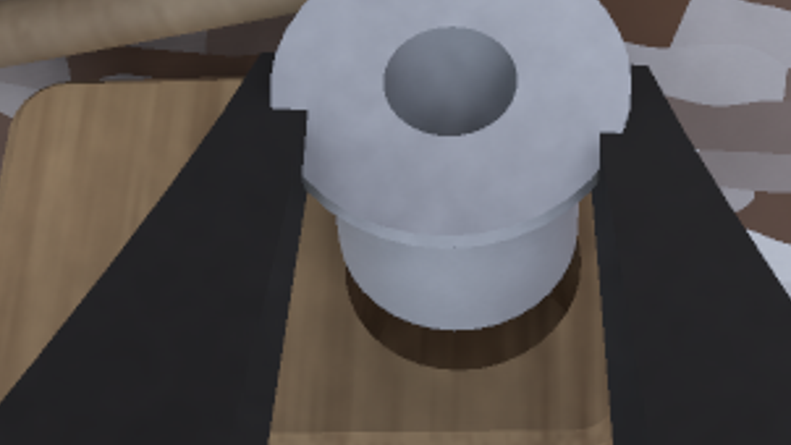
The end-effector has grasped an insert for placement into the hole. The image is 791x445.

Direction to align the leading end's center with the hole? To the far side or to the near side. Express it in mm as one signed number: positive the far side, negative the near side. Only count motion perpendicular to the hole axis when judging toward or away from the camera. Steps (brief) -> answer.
Leading end at (458, 224), hole at (462, 263)
Gap along the axis ≈ 7.6 mm
Pushed straight in, it lands at (463, 263)
Its miss has a component of 0.2 px to the far side
Scale that way ≈ 8.68 px/mm
Offset = 0.2 / 8.68 = 0.0 mm
So: 0.0
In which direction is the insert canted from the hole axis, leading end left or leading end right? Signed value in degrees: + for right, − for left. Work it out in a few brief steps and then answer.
Leading end at (458, 224)
20 mm back along its center line: (451, 107)
If it were straight, that would be at (440, 107)
The difference has a component of 10.9 px right
At about 11.37 px/mm, that's 10.9 / 11.37 = 1.0 mm
Its tail end leans asin(1.0 / 20) = 3° that way, so its leading end points left
So: -3
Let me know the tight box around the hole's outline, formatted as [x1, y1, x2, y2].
[345, 164, 580, 369]
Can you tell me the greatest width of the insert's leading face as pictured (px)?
238 px
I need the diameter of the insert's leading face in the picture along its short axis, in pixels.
203 px
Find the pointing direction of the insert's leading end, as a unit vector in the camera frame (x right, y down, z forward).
[0.03, 0.56, 0.82]
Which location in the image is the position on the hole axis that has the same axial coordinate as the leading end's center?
(456, 224)
